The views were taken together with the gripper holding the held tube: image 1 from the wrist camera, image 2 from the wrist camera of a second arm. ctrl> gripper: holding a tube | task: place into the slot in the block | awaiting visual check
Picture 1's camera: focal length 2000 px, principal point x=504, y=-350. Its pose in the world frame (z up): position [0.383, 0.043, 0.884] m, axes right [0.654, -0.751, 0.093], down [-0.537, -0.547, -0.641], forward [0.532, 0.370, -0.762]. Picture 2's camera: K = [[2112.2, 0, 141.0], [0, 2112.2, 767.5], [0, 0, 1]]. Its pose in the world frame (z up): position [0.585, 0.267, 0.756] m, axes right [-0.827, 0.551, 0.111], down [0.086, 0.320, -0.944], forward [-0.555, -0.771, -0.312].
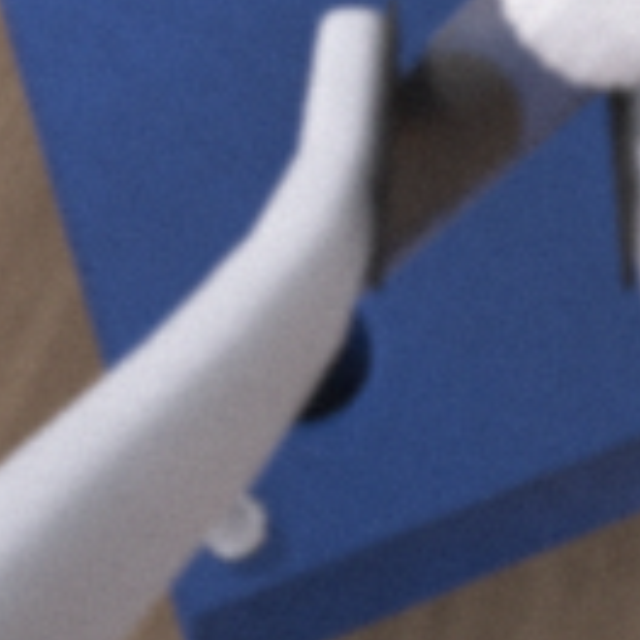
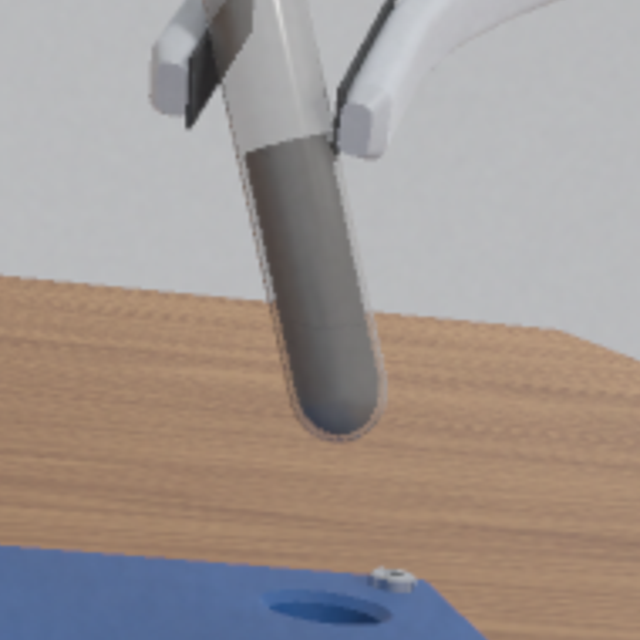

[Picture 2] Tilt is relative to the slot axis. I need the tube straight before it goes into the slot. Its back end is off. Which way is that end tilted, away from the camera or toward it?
Away from the camera.
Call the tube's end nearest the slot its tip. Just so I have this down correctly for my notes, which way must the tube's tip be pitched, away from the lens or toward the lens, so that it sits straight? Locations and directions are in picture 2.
Away
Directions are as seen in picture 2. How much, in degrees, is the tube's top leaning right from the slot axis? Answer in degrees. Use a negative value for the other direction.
-20.2
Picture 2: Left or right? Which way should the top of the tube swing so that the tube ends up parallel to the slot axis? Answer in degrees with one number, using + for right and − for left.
20.2
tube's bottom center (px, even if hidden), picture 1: x=308, y=261
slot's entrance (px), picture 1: x=304, y=348
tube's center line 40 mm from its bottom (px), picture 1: x=516, y=62
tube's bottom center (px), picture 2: x=348, y=440
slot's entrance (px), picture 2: x=325, y=607
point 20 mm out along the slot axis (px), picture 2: x=350, y=430
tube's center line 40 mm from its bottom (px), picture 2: x=269, y=68
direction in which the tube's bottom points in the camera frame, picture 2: [0.23, 0.95, 0.20]
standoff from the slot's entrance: 18.9 mm
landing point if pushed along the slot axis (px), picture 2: x=324, y=607
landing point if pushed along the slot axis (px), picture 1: x=304, y=345
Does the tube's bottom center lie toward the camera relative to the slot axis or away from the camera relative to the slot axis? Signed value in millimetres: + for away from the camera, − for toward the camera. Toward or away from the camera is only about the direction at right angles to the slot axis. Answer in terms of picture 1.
0.3
